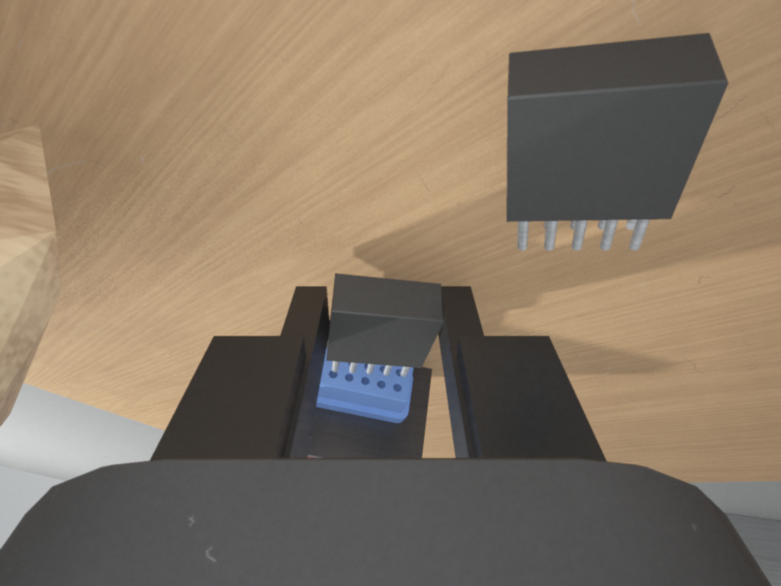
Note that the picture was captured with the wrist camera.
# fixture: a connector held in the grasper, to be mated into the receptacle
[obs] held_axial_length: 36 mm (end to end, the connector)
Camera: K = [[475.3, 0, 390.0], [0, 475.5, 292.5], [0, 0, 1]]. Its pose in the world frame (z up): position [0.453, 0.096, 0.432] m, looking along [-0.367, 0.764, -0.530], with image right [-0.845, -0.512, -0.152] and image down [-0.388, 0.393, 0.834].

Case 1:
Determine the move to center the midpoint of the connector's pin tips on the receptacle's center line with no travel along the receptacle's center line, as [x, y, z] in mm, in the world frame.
[0.0, 0.0, 0.2]
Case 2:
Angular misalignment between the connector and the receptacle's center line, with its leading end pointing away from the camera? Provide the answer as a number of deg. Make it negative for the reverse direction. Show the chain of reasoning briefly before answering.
If it were straight, the connector would be seen about 23° from end-on
It's seen about 27° from end-on
Its rear end leans 27 - 23 = 4° away from the camera, so its leading end points toward the camera
Final answer: -4
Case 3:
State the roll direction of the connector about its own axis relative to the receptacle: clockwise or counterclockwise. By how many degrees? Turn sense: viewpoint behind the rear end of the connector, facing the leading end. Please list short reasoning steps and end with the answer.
Across its leading end, its midline runs from (332, 360) to (406, 366)
Matched to the receptacle, that would run from (333, 356) to (406, 371)
So it's rolled about 8° counterclockwise
Final answer: Counterclockwise, 8°
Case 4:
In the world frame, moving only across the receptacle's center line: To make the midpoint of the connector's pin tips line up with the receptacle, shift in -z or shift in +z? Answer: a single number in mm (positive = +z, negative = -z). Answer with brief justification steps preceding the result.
Move right ≈ 0.0 mm, along [-0.92, -0.37, 0.11]
Move away from the camera ≈ -0.2 mm, along [-0.10, -0.04, -0.99]
z: 0.0 × 0.11 + -0.2 × -0.99 = 0.2 mm
Final answer: 0.2
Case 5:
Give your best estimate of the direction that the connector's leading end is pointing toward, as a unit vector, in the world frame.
[-0.38, 0.92, 0.07]
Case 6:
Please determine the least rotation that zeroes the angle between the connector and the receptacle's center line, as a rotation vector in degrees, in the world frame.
[-4, -1, 0]
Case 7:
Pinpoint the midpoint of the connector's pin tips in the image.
(370, 363)
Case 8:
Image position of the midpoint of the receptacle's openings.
(367, 372)
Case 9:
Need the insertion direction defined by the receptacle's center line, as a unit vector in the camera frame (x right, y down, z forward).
[-0.16, 0.51, 0.85]
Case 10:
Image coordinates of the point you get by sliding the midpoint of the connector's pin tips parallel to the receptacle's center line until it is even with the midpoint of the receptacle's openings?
(367, 372)
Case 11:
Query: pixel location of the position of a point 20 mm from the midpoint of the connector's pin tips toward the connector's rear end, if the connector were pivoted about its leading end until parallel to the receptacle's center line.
(379, 334)
